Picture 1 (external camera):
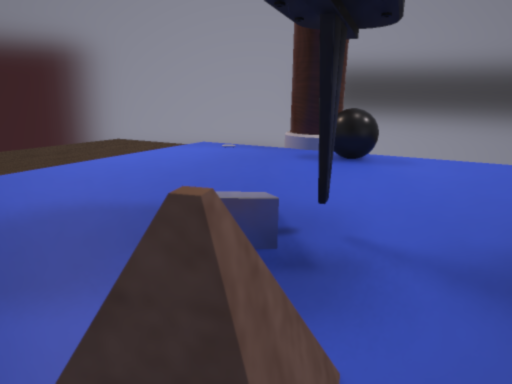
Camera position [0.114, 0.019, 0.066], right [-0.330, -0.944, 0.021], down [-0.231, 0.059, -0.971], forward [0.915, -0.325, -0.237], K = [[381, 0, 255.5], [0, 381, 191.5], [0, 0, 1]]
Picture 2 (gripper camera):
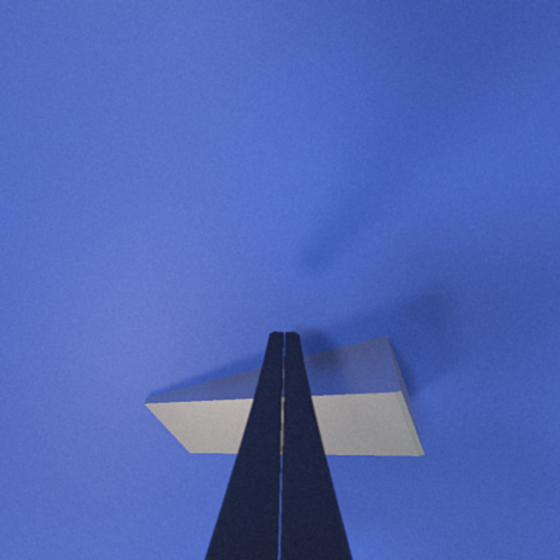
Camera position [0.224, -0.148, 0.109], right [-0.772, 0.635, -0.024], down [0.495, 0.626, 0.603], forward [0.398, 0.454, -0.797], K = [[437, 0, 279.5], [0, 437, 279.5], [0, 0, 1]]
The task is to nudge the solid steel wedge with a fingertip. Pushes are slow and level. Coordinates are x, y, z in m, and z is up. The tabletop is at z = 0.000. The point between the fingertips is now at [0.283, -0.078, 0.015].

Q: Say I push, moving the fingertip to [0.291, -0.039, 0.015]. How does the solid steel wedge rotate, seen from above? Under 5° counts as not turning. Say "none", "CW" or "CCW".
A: CW

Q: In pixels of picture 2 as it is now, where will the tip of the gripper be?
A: [337, 409]

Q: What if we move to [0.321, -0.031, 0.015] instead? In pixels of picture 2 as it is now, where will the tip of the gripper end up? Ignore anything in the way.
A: [283, 449]

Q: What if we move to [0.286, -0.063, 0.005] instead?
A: [304, 344]
